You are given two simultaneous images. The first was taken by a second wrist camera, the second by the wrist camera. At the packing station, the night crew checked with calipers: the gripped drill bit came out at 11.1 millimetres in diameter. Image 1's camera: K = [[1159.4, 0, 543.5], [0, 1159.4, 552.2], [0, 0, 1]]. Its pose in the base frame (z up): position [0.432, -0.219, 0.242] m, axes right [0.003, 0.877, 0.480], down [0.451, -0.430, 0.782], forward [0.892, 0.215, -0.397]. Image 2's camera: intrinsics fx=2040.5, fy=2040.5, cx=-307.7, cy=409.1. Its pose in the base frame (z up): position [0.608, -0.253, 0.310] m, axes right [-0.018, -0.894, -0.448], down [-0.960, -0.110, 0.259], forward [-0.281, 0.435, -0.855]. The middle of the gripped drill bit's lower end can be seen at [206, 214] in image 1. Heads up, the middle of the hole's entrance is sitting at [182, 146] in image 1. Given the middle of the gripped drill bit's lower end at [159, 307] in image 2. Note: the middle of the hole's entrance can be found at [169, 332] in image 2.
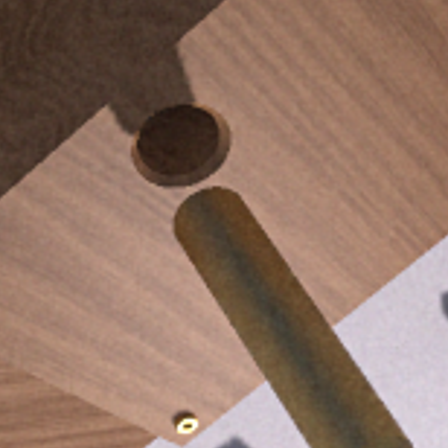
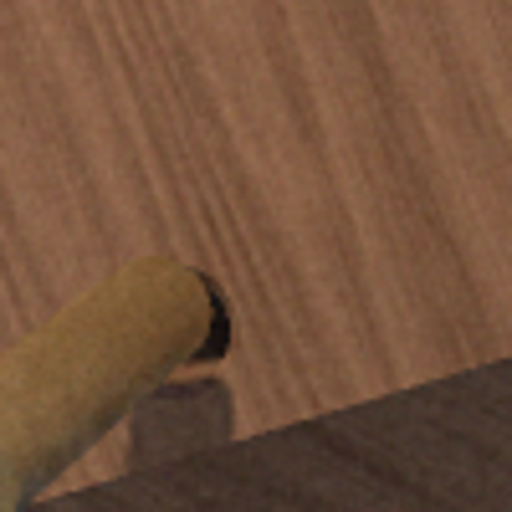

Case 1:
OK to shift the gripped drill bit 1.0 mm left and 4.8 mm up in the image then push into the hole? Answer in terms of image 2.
No. That move goes the wrong way. Tilt the gripped drill bit's back end 3.2° right and 2.9° up in the image, pivoting on its leading end. Move the gripped drill bit 1.0 mm left and 4.8 mm down in the image. Then slide it straight in.
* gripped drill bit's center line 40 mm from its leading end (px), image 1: [331, 401]
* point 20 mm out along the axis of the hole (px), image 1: [234, 240]
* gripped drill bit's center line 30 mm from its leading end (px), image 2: [52, 395]
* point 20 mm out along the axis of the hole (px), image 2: [117, 379]
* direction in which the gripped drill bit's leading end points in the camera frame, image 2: [0.50, -0.30, 0.81]
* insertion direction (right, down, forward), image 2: [0.45, -0.26, 0.86]
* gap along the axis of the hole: 9.1 mm
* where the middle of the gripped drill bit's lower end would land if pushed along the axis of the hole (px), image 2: [181, 288]
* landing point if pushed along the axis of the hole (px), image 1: [184, 173]

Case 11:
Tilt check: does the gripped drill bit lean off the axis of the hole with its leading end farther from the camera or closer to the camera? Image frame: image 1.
farther
